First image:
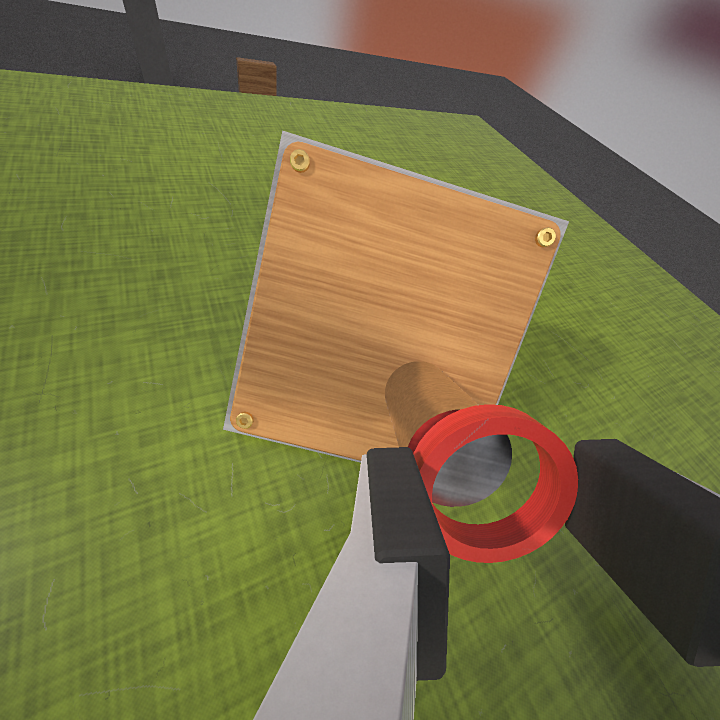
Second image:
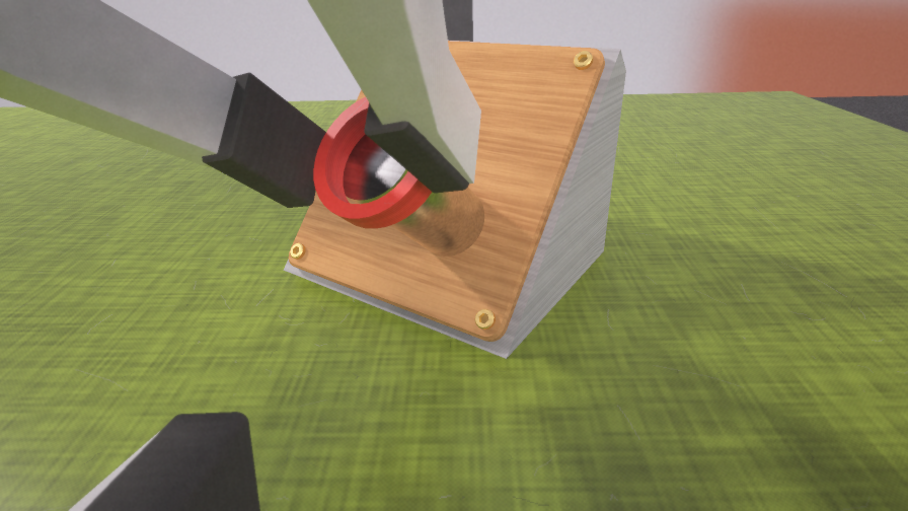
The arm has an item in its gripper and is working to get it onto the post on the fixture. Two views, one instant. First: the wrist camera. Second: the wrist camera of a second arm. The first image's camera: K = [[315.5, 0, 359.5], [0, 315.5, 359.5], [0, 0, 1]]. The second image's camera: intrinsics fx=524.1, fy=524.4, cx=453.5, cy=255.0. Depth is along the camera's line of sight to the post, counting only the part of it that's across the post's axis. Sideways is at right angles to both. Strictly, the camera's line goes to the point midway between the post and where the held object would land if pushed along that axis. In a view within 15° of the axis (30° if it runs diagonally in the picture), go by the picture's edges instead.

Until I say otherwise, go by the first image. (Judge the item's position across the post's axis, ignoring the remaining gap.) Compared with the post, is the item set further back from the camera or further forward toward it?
Further back
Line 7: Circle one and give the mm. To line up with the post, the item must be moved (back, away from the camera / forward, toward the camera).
Forward, toward the camera, 5 mm
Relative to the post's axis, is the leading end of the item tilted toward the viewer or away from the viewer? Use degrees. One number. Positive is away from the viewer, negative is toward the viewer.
0
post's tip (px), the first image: [458, 459]
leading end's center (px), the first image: [482, 473]
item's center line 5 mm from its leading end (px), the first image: [492, 488]
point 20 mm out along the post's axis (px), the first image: [503, 532]
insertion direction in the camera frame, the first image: [-0.02, -0.22, 0.98]
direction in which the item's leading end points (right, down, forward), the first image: [-0.02, -0.22, 0.98]
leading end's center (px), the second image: [386, 166]
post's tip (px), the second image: [371, 156]
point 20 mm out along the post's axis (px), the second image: [315, 111]
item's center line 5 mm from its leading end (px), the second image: [373, 156]
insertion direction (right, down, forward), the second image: [0.43, 0.30, 0.85]
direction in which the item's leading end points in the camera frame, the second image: [0.43, 0.30, 0.85]
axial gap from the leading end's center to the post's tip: 0 mm
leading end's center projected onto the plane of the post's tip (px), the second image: [386, 166]
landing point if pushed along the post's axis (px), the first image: [481, 473]
